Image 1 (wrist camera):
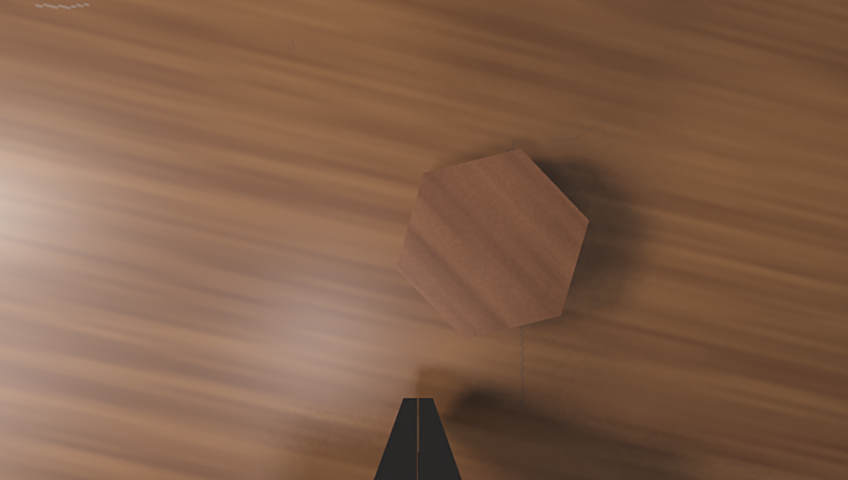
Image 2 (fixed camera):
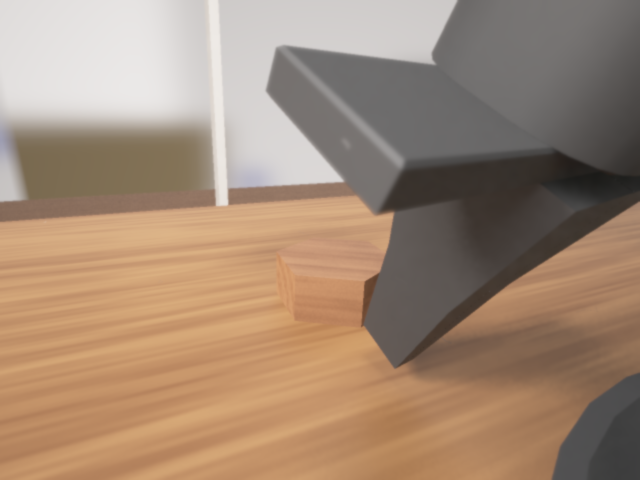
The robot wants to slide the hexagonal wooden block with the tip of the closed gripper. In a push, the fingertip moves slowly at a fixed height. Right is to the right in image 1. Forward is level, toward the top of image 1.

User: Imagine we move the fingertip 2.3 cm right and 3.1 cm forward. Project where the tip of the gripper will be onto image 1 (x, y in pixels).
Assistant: (500, 303)

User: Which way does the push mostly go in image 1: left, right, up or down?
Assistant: up

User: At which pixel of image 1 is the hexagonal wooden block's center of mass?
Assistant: (487, 243)

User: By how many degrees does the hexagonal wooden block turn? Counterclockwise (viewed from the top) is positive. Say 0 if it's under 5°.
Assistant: 15

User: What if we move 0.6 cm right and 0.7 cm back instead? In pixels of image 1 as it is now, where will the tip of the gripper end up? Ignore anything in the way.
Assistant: (438, 441)
